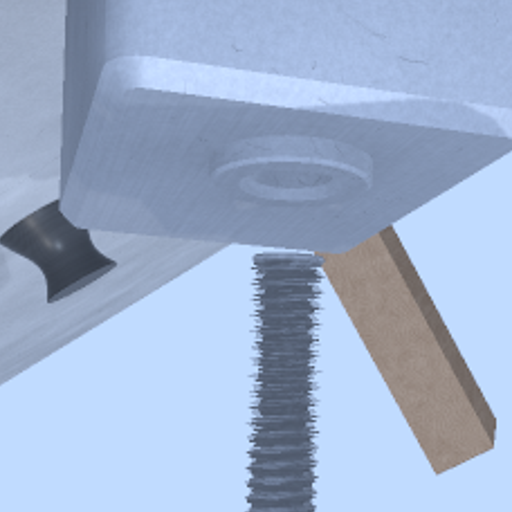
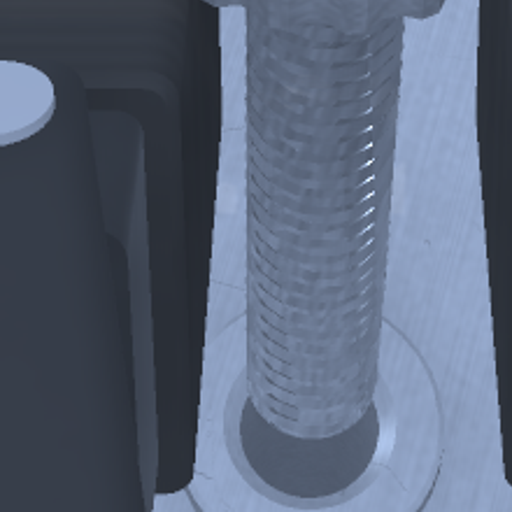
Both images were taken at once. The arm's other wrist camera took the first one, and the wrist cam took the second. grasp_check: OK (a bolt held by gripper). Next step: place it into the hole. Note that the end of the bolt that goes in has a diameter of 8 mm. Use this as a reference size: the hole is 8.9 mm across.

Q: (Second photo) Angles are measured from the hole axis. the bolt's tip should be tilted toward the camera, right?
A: no
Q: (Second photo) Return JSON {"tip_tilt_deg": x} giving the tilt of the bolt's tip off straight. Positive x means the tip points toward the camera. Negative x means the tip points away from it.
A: {"tip_tilt_deg": 7}
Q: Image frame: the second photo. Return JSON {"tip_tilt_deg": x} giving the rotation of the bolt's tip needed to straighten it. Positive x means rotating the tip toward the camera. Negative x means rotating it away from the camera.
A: {"tip_tilt_deg": -7}
